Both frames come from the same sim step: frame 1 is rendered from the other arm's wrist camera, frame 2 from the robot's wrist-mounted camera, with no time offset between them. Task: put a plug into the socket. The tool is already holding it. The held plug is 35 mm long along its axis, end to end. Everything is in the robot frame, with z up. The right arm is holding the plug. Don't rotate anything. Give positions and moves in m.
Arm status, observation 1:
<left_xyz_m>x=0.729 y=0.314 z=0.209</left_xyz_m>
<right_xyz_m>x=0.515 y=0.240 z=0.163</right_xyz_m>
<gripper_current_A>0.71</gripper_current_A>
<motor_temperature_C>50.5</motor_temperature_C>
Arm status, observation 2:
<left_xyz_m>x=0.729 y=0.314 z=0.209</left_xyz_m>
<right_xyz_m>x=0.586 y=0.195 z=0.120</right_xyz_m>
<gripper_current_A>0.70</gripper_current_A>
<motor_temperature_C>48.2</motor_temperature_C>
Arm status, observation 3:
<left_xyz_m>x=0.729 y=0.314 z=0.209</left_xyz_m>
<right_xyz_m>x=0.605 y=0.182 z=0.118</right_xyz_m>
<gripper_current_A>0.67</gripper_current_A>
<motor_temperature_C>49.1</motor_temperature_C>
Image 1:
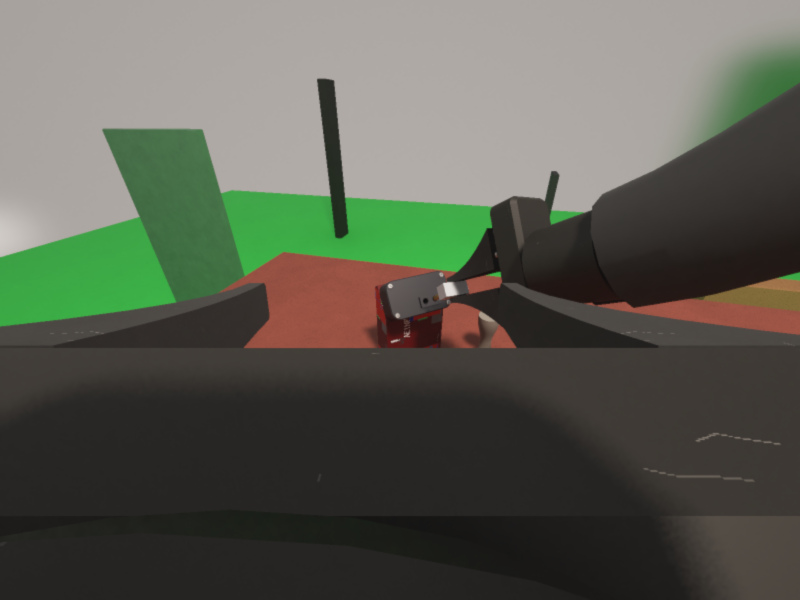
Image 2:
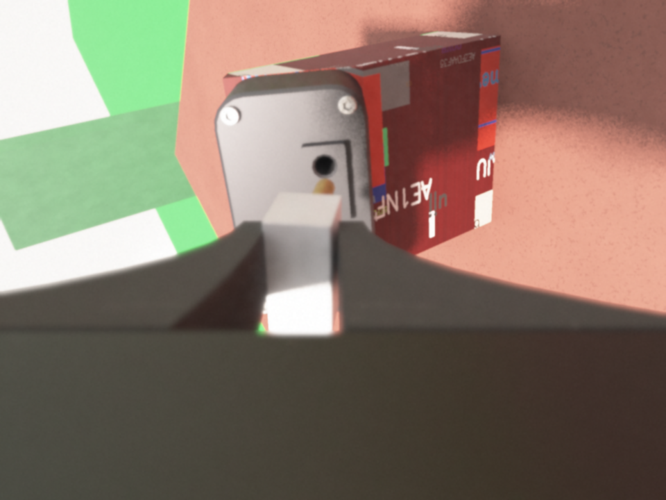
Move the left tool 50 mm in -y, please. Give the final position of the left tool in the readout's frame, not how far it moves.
x=0.729 y=0.264 z=0.209
